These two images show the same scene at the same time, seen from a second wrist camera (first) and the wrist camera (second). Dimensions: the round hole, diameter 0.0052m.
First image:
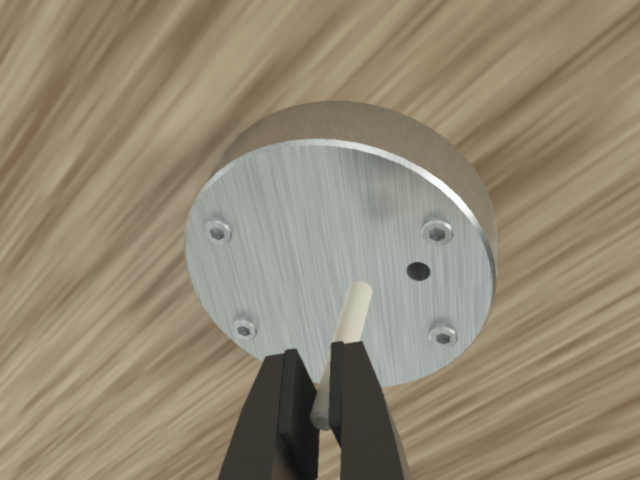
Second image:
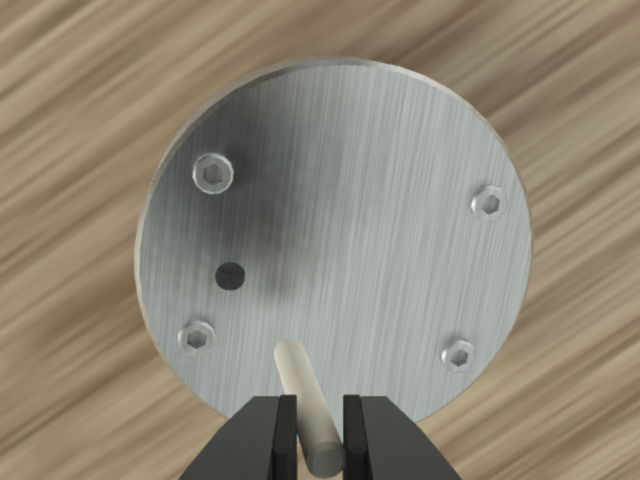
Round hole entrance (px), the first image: (418, 271)
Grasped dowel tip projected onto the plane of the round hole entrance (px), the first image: (370, 245)
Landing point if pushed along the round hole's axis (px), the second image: (281, 317)
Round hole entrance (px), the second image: (230, 276)
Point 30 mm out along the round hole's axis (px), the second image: (234, 351)
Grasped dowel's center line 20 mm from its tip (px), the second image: (309, 410)
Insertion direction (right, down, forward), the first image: [0.20, -0.59, 0.78]
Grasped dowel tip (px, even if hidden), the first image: (360, 287)
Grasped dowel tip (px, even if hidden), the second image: (288, 350)
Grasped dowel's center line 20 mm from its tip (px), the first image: (339, 364)
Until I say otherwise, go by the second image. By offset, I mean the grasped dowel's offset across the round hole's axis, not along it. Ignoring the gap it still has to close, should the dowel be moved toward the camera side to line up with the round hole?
Yes
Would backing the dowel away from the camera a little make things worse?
Yes
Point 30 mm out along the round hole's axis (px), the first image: (402, 375)
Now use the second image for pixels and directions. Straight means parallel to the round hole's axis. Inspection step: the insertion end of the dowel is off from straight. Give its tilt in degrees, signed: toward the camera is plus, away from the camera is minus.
-2°
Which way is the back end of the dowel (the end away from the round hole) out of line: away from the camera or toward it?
Toward it
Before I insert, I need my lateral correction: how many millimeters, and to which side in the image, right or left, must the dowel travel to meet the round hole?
8 mm, left
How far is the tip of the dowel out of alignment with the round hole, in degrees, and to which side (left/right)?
3 degrees, left
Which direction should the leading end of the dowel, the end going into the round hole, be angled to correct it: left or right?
right
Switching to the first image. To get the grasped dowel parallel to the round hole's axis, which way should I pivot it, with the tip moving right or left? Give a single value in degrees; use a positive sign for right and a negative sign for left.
-1
